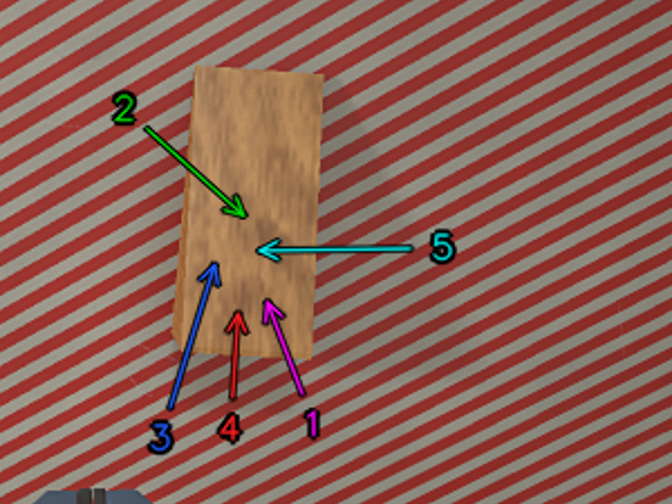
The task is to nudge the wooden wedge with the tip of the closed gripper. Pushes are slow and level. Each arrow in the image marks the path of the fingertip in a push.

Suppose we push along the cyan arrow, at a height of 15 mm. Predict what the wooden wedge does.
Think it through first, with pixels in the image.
The push goes from (410, 248) to (259, 250).
In the image, it goes mostly left.
The center of mass is at (245, 248).
The push's line passes through the center of mass.
Pushing left, through the center of mass, slides it with almost no turn.
Answer: It slides along with almost no turn.
